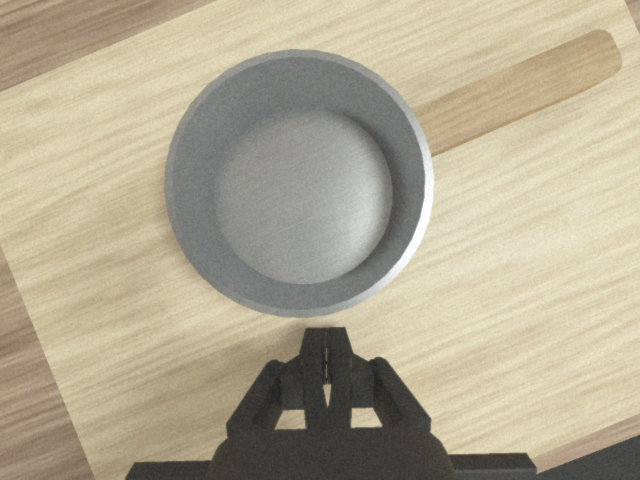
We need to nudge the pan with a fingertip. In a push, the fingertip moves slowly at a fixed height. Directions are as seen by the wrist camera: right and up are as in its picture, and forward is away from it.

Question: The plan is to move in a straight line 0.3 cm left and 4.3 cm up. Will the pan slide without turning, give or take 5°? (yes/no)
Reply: yes

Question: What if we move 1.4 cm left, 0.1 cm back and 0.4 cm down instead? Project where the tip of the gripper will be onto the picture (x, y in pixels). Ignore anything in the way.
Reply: (299, 350)

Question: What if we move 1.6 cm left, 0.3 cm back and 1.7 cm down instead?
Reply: (294, 377)

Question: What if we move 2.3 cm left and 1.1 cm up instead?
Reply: (282, 321)

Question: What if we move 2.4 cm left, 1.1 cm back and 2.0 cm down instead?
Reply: (277, 390)

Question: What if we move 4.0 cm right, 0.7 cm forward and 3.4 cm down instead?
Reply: (399, 399)
